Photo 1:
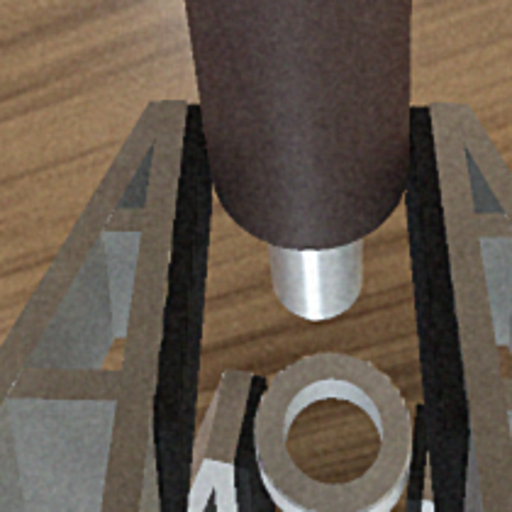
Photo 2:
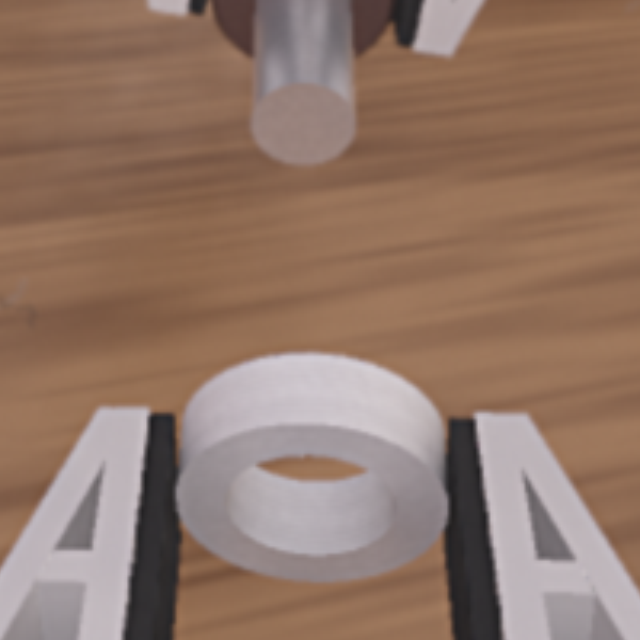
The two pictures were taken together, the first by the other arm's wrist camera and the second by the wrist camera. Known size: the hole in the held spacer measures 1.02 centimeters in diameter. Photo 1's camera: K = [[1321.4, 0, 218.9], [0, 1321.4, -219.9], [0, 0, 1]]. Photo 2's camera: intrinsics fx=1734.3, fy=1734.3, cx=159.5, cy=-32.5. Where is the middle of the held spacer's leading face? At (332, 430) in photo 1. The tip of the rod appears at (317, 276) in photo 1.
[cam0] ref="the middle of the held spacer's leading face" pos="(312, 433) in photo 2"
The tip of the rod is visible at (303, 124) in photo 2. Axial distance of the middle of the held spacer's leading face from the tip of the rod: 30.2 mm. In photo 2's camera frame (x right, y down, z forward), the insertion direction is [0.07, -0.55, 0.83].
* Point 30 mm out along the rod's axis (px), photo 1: (327, 432)
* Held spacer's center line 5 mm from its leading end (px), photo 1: (333, 447)
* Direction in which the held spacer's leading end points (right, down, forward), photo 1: [-0.08, -0.70, -0.71]
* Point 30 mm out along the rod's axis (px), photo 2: (304, 427)
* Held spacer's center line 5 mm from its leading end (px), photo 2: (310, 504)
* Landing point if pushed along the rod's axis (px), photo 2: (309, 127)
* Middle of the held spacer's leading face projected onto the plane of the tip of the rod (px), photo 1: (323, 273)

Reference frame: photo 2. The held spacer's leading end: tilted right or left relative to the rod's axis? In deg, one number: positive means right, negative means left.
1.4

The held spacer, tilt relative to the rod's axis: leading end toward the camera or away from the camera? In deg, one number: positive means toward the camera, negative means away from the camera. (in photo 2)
5.7

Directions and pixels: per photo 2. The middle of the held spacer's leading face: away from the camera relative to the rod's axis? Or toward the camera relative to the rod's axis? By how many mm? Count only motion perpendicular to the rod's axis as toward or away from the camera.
Away, 0.3 mm

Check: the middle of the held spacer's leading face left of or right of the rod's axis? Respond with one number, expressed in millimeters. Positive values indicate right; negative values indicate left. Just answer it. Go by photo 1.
0.5

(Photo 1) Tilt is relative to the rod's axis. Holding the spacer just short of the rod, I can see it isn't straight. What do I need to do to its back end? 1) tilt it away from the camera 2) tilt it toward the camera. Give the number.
2
